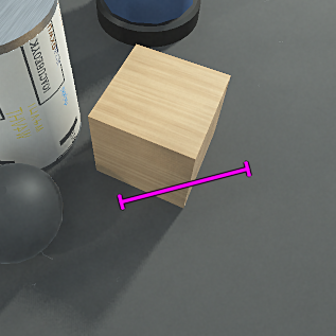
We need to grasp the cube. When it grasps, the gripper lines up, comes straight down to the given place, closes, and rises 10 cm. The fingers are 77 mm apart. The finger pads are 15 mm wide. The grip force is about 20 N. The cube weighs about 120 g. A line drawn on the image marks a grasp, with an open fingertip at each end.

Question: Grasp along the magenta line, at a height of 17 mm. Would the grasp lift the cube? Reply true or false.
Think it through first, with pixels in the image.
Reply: Open fingertips: (121, 202) and (247, 168)
Way in: clear.
The fingers overlap it by 42 mm from their tips.
They meet a corner or a slope.
That's too steep for friction to hold.
Answer: false
